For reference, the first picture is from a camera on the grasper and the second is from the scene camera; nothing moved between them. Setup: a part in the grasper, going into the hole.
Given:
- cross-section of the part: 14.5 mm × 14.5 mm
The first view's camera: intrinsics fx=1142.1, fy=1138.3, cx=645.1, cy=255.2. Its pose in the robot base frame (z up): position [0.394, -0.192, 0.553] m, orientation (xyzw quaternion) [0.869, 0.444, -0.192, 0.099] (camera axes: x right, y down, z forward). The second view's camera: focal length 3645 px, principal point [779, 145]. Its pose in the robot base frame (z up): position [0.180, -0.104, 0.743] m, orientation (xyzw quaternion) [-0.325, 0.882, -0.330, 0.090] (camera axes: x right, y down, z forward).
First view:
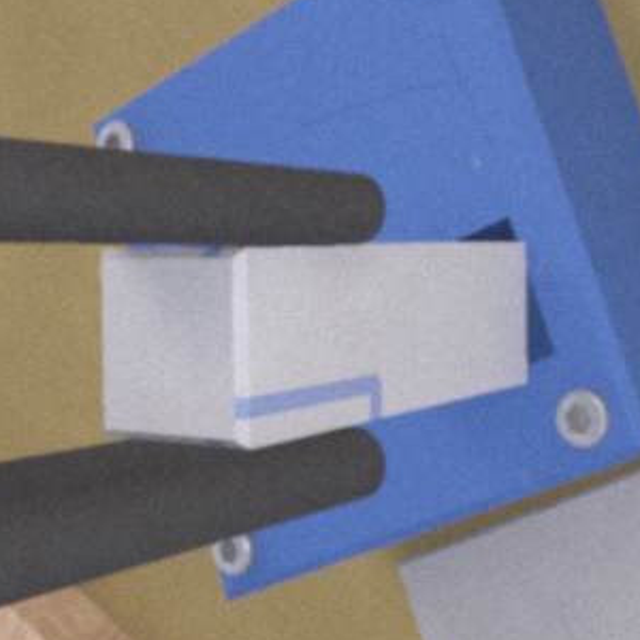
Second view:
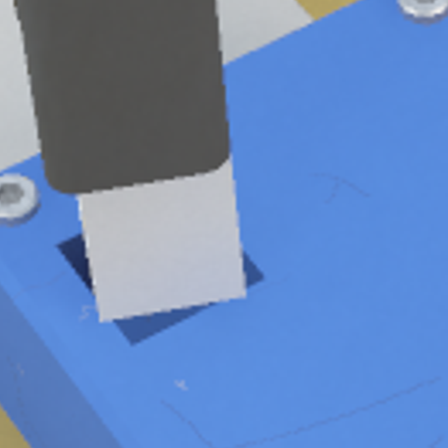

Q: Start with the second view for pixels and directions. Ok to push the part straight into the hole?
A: Not yet. Twist the part 22 degrees counterclockwise, as seen from its rear end. Then slide it straight in.
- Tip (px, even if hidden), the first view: [470, 310]
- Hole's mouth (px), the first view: [473, 309]
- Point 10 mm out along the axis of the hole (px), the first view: [417, 314]
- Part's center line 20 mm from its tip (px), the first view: [346, 325]
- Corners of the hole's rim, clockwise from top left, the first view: [397, 268], [508, 215], [555, 353], [440, 400]
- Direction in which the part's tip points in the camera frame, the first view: [0.41, -0.02, 0.91]
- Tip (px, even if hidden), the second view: [162, 258]
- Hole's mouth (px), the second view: [160, 262]
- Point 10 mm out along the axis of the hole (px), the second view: [153, 200]
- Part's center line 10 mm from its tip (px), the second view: [154, 195]
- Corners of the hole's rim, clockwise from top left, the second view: [55, 245], [187, 180], [265, 278], [132, 346]
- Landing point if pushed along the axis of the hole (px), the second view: [163, 260]
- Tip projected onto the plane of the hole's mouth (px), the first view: [471, 310]
